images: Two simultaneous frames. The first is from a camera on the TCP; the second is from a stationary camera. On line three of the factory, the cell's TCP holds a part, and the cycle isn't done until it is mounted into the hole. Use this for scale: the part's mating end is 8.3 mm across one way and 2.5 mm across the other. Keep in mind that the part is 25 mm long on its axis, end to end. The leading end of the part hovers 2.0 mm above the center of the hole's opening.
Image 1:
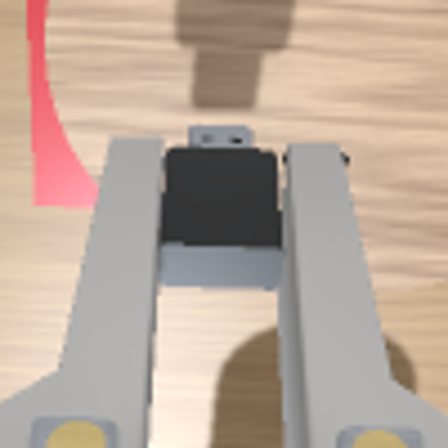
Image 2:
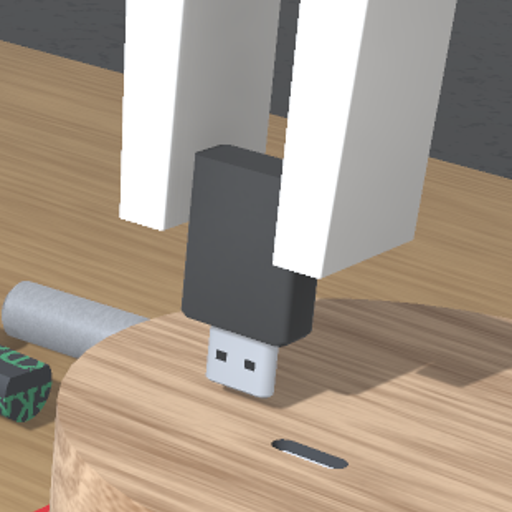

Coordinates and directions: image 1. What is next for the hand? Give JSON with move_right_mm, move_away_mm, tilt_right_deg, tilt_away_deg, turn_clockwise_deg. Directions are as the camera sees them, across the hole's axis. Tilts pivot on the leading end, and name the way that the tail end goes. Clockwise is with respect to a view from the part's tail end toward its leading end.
{"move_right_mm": 11.9, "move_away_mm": 6.8, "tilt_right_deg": 0, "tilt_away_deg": 0, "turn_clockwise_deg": 0}
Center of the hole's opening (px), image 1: [315, 159]
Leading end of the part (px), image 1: [220, 132]
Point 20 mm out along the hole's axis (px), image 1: [326, 265]
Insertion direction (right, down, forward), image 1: [0.00, -0.57, 0.82]
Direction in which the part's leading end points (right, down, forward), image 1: [0.00, -0.57, 0.82]
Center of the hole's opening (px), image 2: [309, 453]
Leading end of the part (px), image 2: [239, 386]
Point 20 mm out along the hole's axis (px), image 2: [330, 269]
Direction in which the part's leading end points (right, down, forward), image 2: [-0.07, 0.94, 0.32]
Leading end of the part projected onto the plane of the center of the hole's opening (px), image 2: [237, 403]
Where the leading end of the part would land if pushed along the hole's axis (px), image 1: [220, 122]
